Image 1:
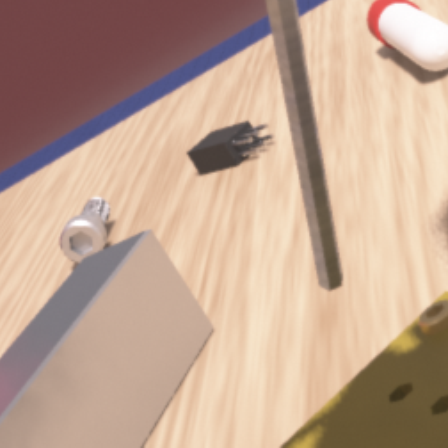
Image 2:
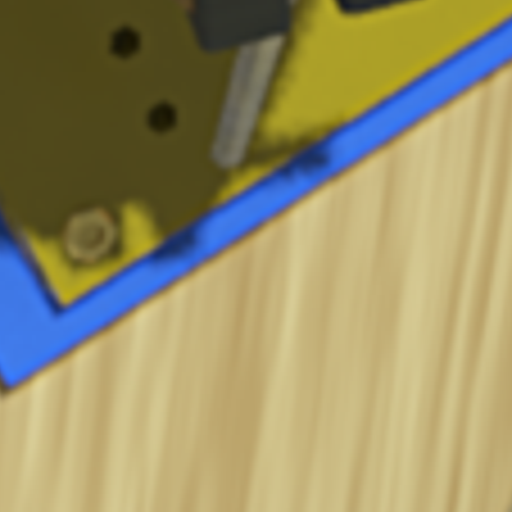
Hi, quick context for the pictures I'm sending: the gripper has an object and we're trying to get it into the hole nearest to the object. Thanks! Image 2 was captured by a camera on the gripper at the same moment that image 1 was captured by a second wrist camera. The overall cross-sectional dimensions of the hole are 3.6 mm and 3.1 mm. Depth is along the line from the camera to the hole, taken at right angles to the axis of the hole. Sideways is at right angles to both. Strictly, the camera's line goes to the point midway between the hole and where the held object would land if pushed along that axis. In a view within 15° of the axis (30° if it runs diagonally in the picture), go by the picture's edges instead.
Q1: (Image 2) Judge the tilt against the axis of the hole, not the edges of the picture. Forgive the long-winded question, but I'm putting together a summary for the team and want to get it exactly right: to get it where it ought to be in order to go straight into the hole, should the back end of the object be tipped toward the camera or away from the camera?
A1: Away
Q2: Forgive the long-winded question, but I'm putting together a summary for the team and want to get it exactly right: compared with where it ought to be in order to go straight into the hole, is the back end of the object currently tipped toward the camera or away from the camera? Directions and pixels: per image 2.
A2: Toward
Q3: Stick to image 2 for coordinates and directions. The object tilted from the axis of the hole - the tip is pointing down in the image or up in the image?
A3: down
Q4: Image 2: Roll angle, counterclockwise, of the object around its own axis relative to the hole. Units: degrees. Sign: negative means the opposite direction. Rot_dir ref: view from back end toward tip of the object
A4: -17.1
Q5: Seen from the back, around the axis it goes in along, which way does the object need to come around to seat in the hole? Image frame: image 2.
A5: Counterclockwise
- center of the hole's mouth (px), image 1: x=400, y=392
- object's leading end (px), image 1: x=331, y=282
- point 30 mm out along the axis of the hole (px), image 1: x=268, y=182
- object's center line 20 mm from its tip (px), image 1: x=308, y=156
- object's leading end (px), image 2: x=227, y=152
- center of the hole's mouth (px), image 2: x=162, y=117
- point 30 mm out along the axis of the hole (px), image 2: x=295, y=186
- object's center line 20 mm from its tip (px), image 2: x=245, y=93
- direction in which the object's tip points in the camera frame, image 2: [-0.10, 0.31, 0.94]
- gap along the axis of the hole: 15.9 mm
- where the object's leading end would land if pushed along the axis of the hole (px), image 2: x=162, y=117
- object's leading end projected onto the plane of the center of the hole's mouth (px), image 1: x=400, y=392
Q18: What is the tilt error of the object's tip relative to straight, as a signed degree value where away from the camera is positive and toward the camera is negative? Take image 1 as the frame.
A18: +30.2°
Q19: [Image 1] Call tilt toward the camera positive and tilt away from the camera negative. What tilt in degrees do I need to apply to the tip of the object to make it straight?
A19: +30.2°
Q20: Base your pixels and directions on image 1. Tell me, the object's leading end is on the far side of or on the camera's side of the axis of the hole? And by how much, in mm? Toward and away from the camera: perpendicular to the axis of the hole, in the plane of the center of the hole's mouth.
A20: 0.0 mm
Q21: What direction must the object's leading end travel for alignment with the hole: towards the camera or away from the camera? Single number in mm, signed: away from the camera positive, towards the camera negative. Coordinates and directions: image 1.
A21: 0.0
